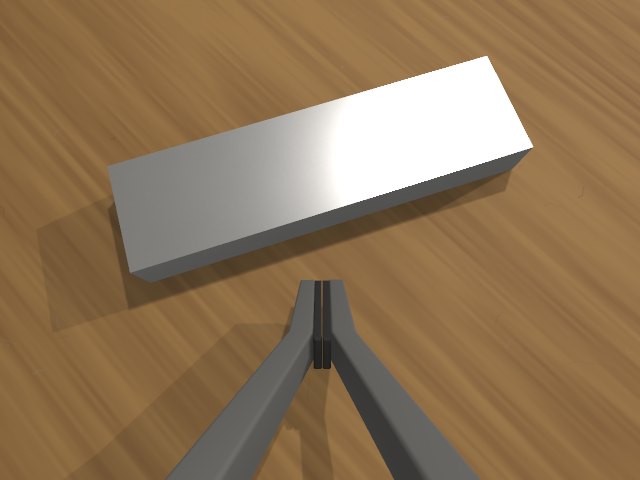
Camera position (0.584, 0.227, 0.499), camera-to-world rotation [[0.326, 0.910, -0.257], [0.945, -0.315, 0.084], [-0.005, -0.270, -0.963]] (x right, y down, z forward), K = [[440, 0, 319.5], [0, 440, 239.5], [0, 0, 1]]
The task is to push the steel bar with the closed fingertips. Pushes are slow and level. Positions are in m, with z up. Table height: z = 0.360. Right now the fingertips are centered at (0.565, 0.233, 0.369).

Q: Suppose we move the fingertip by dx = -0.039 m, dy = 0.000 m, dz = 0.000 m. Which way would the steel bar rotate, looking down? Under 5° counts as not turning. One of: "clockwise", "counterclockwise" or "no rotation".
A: clockwise

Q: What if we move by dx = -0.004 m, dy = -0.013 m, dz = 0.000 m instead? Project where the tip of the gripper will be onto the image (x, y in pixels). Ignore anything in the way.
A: (275, 295)

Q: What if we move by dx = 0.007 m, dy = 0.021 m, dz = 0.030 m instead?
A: (417, 272)
